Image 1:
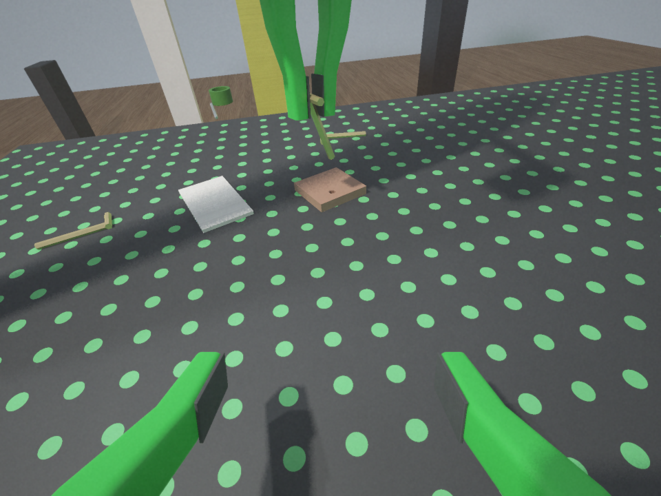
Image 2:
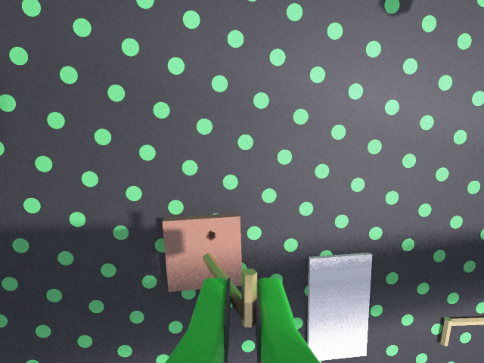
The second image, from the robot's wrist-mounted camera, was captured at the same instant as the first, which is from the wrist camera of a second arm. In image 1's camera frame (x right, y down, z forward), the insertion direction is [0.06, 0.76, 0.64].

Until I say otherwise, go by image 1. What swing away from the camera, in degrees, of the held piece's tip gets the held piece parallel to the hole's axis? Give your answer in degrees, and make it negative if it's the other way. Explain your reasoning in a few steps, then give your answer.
Tip at (331, 157)
30 mm back along its center line: (319, 125)
If it were straight, that would be at (329, 120)
The difference has a component of 1.8 px toward the camera
At about 0.47 px/mm, that's 1.8 / 0.47 = 3.8 mm
Its tail end leans asin(3.8 / 30) = 7° that way, so its tip points away from the camera
Answer: -7

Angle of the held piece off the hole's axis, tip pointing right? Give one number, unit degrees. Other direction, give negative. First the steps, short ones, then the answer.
Tip at (331, 157)
30 mm back along its center line: (319, 125)
If it were straight, that would be at (329, 120)
The difference has a component of 10.7 px left
At about 1.32 px/mm, that's 10.7 / 1.32 = 8.1 mm
Its tail end leans asin(8.1 / 30) = 16° that way, so its tip points right
Answer: +16

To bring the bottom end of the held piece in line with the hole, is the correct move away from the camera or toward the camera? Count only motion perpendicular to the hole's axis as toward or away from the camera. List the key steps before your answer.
Image 1: tip at (331, 157), hole at (332, 191)
Image 2: tip at (207, 257), hole at (210, 235)
Let g be the gap along the axis, d the offset away from image 1's camera, and s the offset to the right in image 1
s ≈ 1.4 mm
In image 1 it looks 27.0 mm out along the axis: 0.86 g + 0.5 d = 27.0
In image 2 it looks 11.3 mm out along the axis: 0.36 g + 0.81 d - 0.46 s = 11.3
Solving: g = 30.8 mm, d = 1.1 mm
Answer: Toward
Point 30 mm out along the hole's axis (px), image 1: (330, 159)
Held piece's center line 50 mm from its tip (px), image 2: (246, 312)
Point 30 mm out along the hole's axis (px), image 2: (210, 256)
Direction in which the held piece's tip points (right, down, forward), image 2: [-0.40, -0.20, 0.90]
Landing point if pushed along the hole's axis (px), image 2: (207, 236)
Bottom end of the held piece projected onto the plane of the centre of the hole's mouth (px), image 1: (333, 190)

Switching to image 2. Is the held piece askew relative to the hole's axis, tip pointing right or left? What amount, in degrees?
Left, 17°

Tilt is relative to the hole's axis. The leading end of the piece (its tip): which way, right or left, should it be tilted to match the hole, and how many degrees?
Right, 17°
